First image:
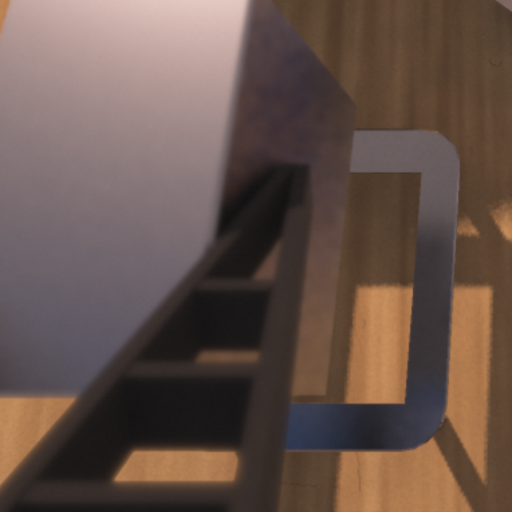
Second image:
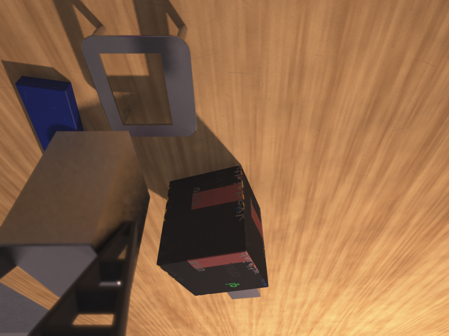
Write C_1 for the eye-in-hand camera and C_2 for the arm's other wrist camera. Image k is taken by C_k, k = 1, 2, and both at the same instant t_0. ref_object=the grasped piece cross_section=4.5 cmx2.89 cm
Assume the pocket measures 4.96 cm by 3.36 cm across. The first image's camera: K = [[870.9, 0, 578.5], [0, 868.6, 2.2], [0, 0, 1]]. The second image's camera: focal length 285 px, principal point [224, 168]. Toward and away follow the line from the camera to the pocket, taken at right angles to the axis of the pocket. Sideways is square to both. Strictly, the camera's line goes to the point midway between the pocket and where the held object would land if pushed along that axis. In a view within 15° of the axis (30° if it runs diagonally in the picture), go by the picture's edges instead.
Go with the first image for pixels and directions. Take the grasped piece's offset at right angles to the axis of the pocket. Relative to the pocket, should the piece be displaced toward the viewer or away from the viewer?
Away from the viewer
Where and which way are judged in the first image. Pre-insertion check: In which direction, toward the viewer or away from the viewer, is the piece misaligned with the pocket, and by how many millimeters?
Toward the viewer, 2 mm
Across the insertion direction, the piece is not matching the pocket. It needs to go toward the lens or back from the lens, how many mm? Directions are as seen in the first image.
Back from the lens, 2 mm.
